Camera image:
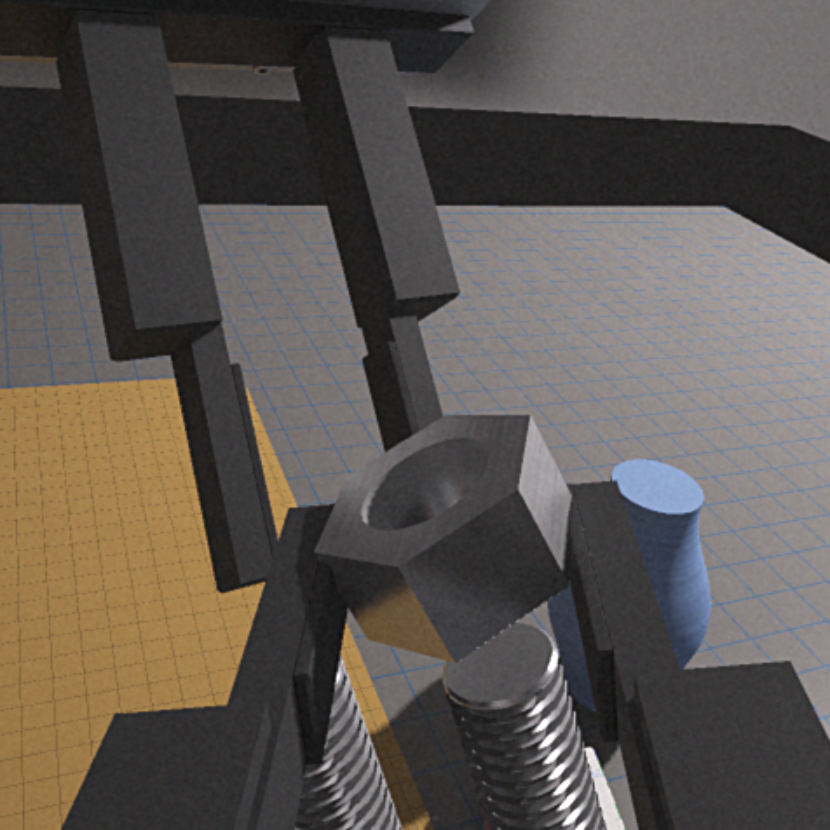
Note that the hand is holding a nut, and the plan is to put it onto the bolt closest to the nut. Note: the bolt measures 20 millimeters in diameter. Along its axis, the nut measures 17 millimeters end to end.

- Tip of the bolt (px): (498, 660)
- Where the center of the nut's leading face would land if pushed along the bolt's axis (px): (508, 685)
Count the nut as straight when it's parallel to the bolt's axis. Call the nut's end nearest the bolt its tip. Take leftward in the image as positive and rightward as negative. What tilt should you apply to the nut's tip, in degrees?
11°
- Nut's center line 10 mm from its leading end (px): (446, 519)
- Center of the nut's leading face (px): (475, 571)
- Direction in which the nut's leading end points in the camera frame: [0.44, 0.85, 0.28]
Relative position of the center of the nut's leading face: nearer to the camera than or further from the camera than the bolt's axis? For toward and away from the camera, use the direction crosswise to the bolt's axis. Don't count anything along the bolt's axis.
Nearer
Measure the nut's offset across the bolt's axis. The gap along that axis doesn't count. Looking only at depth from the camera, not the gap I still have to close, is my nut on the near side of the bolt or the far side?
It's on the near side.
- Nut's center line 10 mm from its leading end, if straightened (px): (458, 514)
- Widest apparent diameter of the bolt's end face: 112 px
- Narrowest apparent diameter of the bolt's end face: 74 px
